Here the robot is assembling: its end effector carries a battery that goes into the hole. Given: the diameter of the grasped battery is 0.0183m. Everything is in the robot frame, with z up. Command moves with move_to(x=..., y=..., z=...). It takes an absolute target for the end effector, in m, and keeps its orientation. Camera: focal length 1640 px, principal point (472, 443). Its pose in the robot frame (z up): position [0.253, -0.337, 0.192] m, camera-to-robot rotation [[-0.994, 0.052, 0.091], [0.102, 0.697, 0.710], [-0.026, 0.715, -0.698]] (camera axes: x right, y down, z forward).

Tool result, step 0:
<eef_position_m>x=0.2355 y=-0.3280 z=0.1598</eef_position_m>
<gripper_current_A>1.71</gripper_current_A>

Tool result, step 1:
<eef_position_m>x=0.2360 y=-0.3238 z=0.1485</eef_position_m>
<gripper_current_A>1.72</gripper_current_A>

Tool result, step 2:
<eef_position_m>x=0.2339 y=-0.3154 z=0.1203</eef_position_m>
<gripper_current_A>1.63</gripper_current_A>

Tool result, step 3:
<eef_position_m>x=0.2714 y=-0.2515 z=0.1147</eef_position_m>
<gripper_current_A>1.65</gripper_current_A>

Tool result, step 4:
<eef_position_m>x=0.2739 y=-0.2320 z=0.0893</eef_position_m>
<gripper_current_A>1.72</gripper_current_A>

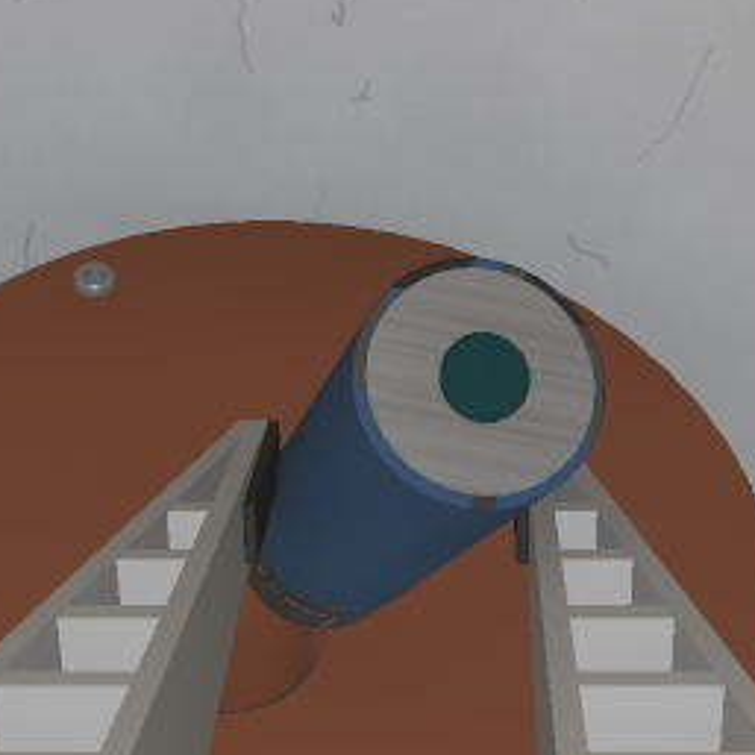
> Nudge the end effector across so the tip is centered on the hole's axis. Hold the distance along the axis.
move_to(x=0.2834, y=-0.2342, z=0.0921)
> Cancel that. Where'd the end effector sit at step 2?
x=0.2339 y=-0.3154 z=0.1203
